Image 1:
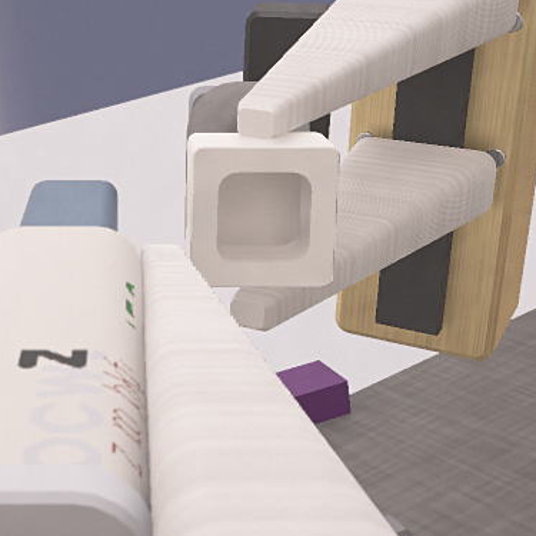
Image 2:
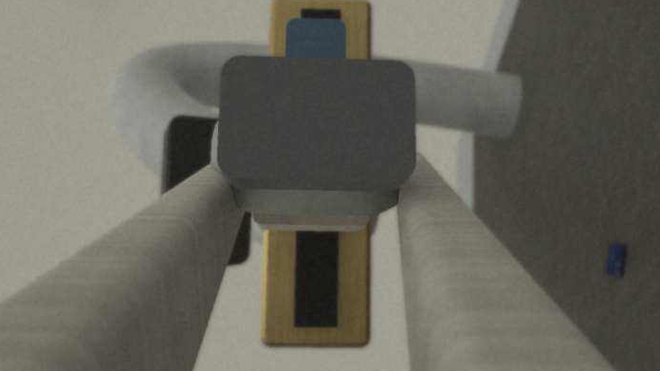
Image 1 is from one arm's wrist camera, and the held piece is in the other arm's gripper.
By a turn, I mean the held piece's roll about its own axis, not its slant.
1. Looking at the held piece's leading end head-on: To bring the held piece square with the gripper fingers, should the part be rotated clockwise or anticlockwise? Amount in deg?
0 degrees

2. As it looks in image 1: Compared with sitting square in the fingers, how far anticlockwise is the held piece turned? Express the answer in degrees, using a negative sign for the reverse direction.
0
